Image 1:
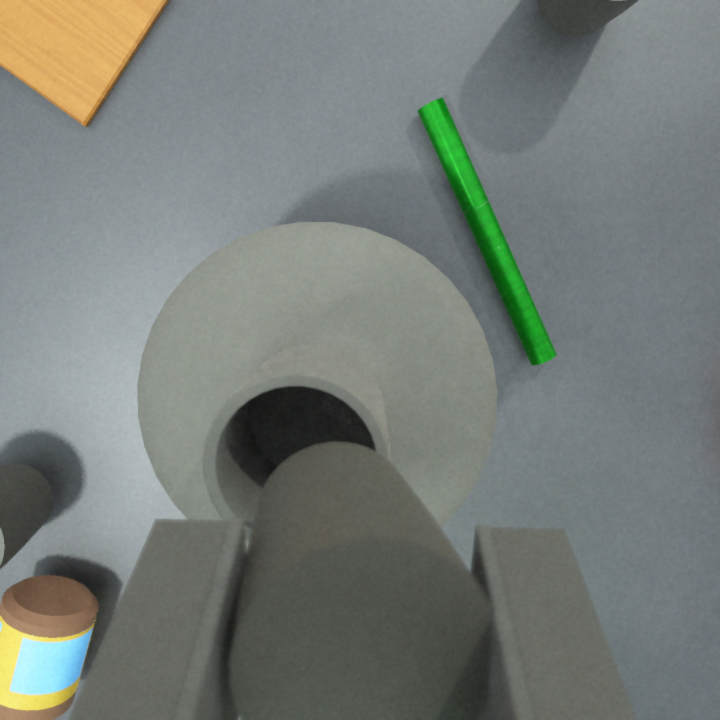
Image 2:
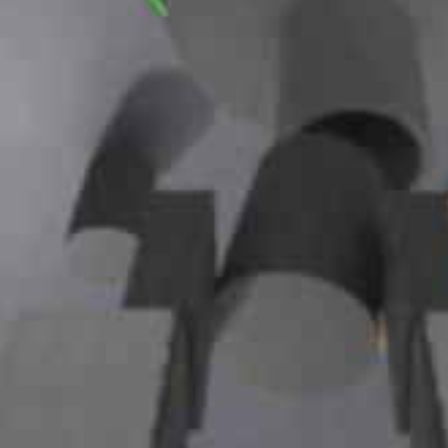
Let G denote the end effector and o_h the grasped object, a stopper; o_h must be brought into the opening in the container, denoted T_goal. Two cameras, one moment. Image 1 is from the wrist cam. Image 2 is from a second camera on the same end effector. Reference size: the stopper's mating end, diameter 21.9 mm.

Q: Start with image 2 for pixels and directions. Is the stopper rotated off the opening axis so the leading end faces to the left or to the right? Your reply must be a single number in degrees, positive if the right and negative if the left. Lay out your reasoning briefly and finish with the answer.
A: Leading end at (319, 182)
30 mm back along its center line: (292, 334)
If it were straight, that would be at (323, 346)
The difference has a component of 30.5 px to the left
At about 7.62 px/mm, that's 30.5 / 7.62 = 4.0 mm
Its back end leans asin(4.0 / 30) = 8° that way, so its leading end points to the right
=> 8
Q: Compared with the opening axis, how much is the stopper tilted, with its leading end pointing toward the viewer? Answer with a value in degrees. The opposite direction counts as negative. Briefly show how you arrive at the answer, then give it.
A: Leading end at (319, 182)
30 mm back along its center line: (292, 334)
If it were straight, that would be at (323, 346)
The difference has a component of 10.3 px toward the viewer
At about 4.8 px/mm, that's 10.3 / 4.8 = 2.1 mm
Its back end leans asin(2.1 / 30) = 4° that way, so its leading end points away from the viewer
=> -4
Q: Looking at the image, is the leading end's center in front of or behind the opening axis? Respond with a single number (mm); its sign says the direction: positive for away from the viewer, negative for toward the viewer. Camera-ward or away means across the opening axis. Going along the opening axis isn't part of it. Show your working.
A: Image 2: leading end at (319, 182), opening at (353, 162)
Image 1: leading end at (334, 516), opening at (296, 465)
Let g be the gap along the axis, d the offset away from image 2's camera, and s the offset to the right in image 2
s ≈ -5.5 mm
In image 2 it looks 2.9 mm out along the axis: 0.7 g + 0.72 d + 0.02 s = 2.9
In image 1 it looks 4.4 mm out along the axis: 0.3 g - 0.9 d + 0.33 s = 4.4
Solving: g = 8.5 mm, d = -4.1 mm
=> -4.1
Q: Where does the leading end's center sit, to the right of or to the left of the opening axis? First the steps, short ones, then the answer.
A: Leading end at (319, 182), opening at (353, 162)
Gap along the axis ≈ 8.5 mm
Pushed straight in, it lands at (318, 144)
Its miss has a component of 34.2 px to the left
Scale that way ≈ 6.24 px/mm
Offset = 34.2 / 6.24 = 5.5 mm
=> left
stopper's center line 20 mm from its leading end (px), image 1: (353, 600)
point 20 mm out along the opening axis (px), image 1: (279, 518)
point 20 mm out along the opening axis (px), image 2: (359, 257)
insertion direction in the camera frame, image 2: [0.03, -0.60, 0.80]
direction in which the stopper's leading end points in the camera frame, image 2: [0.17, -0.54, 0.83]
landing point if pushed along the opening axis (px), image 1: (337, 493)
